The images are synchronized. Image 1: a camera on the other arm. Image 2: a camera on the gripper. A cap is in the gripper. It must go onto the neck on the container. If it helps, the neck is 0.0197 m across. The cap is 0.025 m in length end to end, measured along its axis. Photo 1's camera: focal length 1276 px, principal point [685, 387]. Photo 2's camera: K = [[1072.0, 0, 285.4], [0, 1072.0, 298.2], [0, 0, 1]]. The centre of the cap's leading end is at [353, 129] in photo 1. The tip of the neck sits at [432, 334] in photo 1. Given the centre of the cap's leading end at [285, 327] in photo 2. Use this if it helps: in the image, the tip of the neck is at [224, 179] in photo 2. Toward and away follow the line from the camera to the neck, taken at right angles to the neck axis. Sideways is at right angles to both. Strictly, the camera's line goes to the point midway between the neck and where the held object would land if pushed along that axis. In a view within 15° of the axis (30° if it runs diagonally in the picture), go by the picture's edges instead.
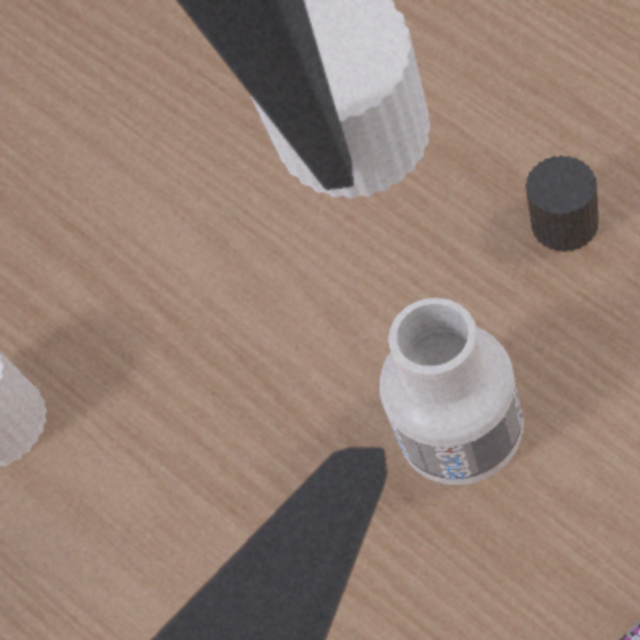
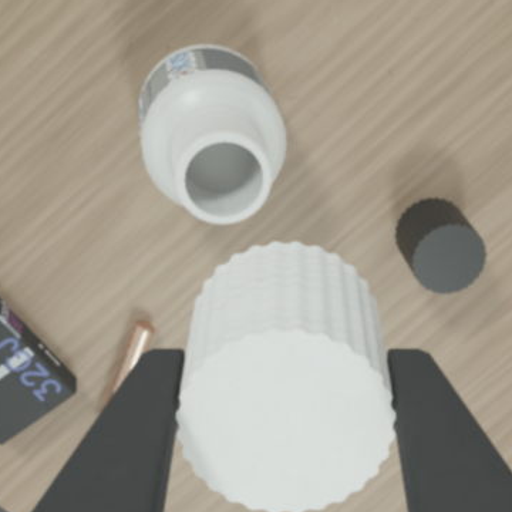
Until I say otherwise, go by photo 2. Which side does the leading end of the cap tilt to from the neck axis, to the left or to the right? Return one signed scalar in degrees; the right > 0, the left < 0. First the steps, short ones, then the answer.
Leading end at [285, 327]
20 mm back along its center line: [285, 402]
If it were straight, that would be at [308, 400]
The difference has a component of 22.4 px to the left
At about 7.91 px/mm, that's 22.4 / 7.91 = 2.8 mm
Its tail end leans asin(2.8 / 20) = 8° that way, so its leading end points to the right
Final answer: 8

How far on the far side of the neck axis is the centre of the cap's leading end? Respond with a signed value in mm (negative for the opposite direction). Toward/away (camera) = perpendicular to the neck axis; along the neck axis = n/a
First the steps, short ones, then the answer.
Photo 2: leading end at [285, 327], neck at [224, 179]
Photo 1: leading end at [353, 129], neck at [432, 334]
Let g be the gap along the axis, d the offset away from photo 2's camera, and s the offset to the right in photo 2
s ≈ 3.1 mm
In photo 2 it looks 22.5 mm out along the axis: 0.35 g + 0.94 d - 0.02 s = 22.5
In photo 1 it looks 38.4 mm out along the axis: 0.5 g + 0.07 d + 0.86 s = 38.4
Solving: g = 71.9 mm, d = -2.8 mm
Final answer: -2.8

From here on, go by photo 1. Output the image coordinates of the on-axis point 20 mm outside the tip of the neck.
[418, 288]

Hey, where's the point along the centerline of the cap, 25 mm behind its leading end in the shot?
[324, 48]

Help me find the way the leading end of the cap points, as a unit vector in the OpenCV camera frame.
[-0.07, 0.32, 0.95]

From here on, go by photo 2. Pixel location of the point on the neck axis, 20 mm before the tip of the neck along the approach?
[233, 216]

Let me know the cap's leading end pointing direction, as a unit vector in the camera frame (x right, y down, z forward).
[0.00, -0.45, 0.89]

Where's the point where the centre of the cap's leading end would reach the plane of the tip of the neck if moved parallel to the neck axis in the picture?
[235, 164]

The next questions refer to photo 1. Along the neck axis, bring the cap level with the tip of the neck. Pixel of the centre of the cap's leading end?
[417, 327]

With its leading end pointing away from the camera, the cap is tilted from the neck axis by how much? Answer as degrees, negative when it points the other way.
8

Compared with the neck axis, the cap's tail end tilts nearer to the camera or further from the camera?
nearer
